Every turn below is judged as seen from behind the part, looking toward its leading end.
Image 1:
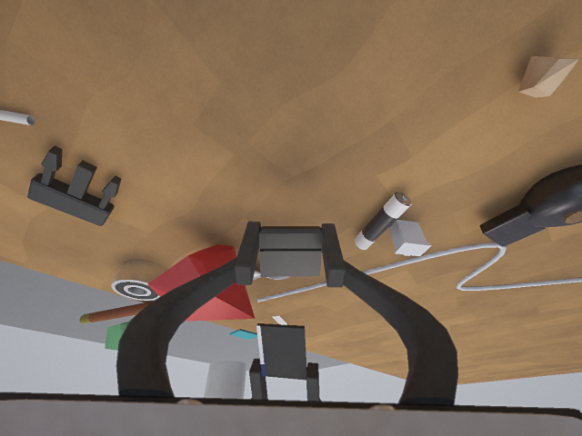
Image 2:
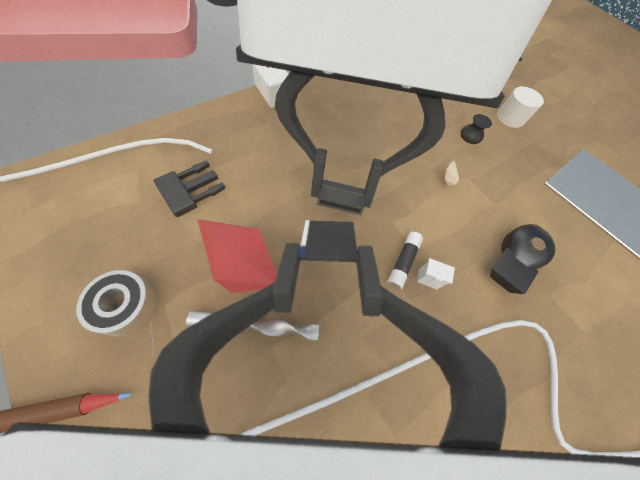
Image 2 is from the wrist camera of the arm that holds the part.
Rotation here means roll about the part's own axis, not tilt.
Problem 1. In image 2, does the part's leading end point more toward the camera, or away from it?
Away

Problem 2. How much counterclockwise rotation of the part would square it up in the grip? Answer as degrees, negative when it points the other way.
0.0

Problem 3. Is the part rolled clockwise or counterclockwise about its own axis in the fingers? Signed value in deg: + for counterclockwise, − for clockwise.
0.0

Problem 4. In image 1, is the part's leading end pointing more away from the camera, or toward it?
Toward
